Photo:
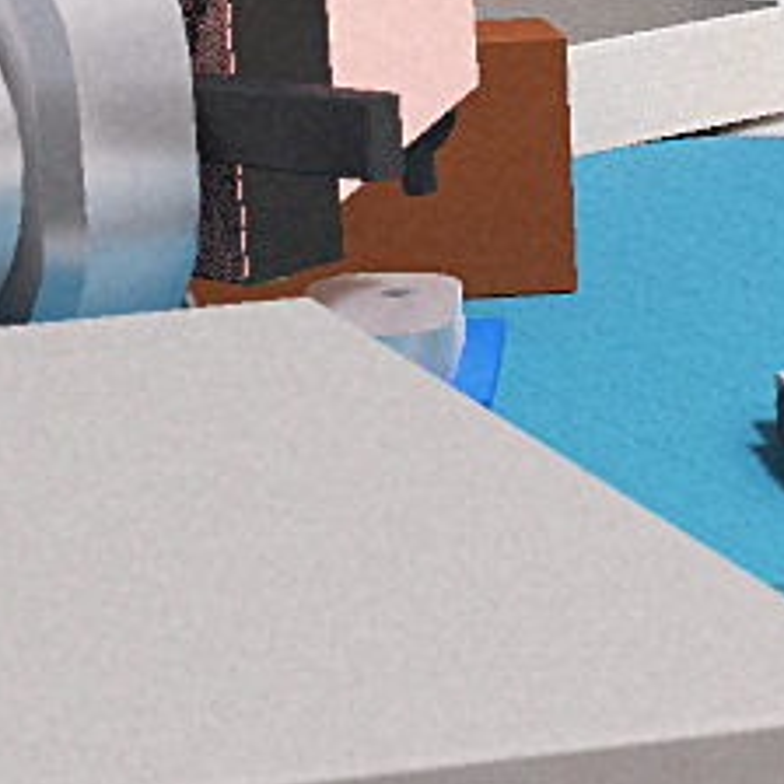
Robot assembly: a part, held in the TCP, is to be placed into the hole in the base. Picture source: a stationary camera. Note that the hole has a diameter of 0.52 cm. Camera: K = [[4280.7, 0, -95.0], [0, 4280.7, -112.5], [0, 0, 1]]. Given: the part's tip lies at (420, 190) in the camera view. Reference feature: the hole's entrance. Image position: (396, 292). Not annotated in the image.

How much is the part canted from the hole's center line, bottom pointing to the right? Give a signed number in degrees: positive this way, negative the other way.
5
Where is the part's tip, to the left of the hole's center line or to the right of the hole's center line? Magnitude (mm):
right, 3.6 mm
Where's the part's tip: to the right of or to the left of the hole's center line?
right
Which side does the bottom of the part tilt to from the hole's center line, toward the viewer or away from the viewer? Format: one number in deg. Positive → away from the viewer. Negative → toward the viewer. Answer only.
7
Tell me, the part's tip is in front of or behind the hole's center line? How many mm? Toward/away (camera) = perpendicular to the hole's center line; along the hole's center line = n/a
Can't tell exactly from this view: probably between 4.0 mm in front and 6.0 mm behind. A closer look or another angle would help.
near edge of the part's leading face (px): (420, 195)
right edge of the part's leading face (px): (438, 188)
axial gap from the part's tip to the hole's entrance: 12.5 mm
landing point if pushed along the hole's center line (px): (424, 286)
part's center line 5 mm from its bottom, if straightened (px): (418, 151)
